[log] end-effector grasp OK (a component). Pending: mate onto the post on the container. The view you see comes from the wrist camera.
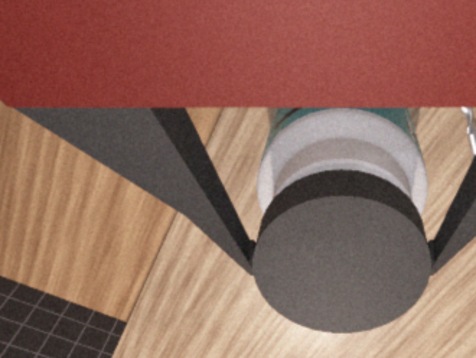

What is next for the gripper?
It's lined up and straight, so slide it straight on.
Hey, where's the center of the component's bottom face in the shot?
(341, 242)
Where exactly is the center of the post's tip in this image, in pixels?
(342, 226)
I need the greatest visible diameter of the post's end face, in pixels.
141 px
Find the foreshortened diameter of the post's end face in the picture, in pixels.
116 px
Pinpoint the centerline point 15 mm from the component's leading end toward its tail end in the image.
(341, 269)
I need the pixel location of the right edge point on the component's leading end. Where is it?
(424, 242)
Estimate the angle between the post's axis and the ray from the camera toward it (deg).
35°
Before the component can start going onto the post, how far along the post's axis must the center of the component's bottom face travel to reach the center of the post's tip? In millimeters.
9.8 mm
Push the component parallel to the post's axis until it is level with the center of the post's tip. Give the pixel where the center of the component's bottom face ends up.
(341, 227)
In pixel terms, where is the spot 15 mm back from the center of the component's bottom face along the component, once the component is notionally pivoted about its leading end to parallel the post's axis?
(341, 269)
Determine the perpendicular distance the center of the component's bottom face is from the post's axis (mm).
0.3 mm
